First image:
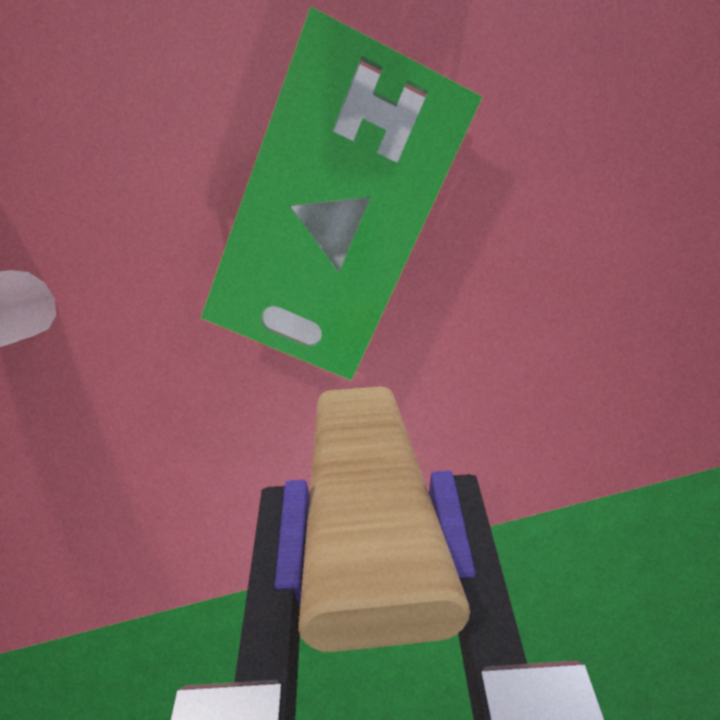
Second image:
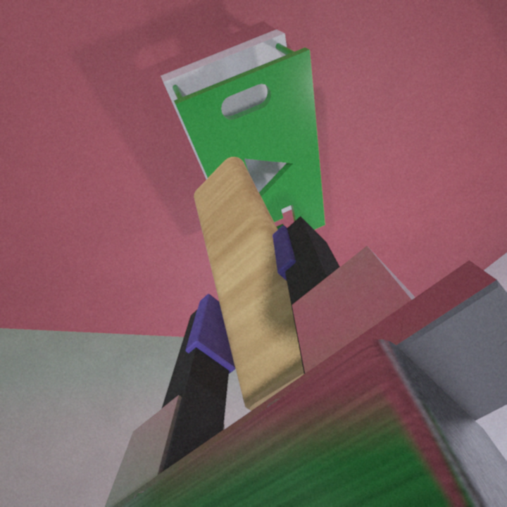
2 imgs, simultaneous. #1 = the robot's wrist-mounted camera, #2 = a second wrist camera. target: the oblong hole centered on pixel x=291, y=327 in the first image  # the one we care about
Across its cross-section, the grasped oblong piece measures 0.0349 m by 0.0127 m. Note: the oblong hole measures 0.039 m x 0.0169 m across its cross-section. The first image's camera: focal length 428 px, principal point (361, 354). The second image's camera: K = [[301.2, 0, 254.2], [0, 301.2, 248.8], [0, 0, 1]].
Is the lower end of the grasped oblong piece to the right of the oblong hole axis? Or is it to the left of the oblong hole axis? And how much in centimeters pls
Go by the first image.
right, 3.98 cm
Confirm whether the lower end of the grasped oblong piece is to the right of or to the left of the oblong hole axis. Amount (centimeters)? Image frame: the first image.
right, 3.98 cm
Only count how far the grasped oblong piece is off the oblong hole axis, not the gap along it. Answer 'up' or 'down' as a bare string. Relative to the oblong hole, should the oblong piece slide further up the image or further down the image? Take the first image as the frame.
up
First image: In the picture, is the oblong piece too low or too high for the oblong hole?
It's too low in the picture.
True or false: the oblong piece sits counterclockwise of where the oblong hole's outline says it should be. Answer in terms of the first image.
True.
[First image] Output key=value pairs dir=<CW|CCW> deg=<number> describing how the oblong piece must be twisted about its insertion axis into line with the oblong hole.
dir=CW deg=27
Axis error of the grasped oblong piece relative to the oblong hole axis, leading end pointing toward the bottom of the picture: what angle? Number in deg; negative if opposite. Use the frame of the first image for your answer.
-2
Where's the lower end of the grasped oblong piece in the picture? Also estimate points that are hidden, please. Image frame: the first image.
(355, 400)
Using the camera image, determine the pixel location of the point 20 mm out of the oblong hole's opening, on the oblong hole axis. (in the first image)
(286, 334)
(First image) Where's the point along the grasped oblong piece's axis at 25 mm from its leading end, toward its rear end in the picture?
(359, 425)
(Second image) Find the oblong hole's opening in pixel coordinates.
(246, 102)
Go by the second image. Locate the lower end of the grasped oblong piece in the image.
(218, 181)
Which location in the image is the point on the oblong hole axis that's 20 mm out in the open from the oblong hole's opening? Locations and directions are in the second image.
(255, 112)
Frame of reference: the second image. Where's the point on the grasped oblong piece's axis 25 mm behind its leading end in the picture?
(228, 207)
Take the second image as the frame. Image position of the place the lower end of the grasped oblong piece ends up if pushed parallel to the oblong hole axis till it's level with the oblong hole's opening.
(191, 124)
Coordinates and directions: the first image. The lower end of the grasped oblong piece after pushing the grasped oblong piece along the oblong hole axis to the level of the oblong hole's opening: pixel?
(355, 354)
